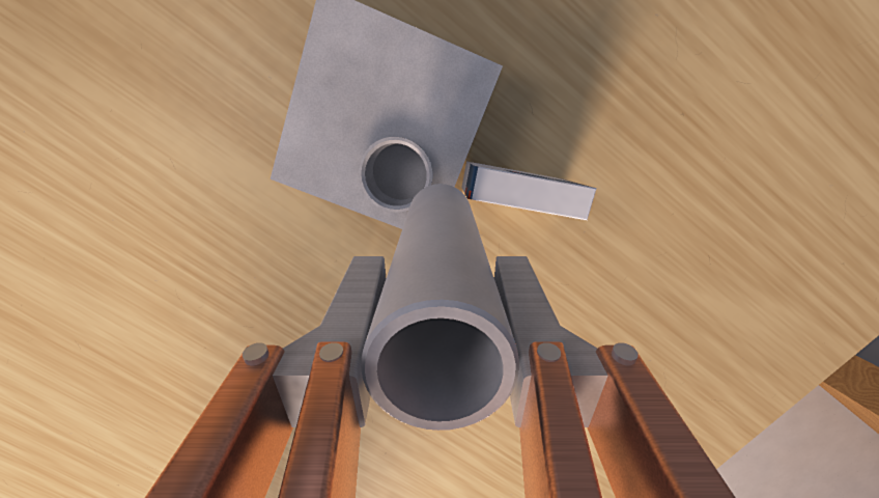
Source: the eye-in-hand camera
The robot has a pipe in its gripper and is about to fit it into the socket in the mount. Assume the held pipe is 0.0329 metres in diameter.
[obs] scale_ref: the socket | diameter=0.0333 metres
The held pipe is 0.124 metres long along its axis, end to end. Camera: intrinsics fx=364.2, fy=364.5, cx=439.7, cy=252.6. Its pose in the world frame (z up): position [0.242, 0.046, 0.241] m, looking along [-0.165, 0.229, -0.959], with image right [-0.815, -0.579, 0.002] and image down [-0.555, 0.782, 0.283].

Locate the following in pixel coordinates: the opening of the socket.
(395, 175)

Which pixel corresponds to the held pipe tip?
(440, 215)

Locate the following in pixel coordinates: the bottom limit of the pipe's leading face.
(440, 244)

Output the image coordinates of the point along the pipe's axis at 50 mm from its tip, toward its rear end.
(440, 248)

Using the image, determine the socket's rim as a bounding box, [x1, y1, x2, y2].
[364, 143, 426, 206]

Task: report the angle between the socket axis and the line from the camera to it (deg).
8°

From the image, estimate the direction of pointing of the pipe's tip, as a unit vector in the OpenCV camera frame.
[0.00, -0.36, 0.93]

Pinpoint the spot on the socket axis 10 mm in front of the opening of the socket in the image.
(393, 177)

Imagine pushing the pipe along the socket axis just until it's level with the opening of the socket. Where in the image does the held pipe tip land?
(440, 211)

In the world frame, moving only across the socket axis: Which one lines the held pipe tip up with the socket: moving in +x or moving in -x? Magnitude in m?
+x, 0.0308 m

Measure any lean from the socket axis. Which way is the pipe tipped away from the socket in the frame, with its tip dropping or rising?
rising

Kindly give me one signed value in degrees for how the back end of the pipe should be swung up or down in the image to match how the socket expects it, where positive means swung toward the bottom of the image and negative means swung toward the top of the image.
-5°

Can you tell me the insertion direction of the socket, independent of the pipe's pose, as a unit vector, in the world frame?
[0.00, 0.00, -1.00]

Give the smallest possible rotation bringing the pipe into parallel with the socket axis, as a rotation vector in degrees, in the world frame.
[4, 3, 0]

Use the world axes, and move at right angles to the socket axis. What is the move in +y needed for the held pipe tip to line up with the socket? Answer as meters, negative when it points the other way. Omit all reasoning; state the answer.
-0.0021

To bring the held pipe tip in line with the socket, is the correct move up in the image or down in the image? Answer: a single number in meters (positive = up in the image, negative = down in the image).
+0.0196

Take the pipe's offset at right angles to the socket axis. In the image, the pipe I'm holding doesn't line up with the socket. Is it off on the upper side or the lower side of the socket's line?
lower
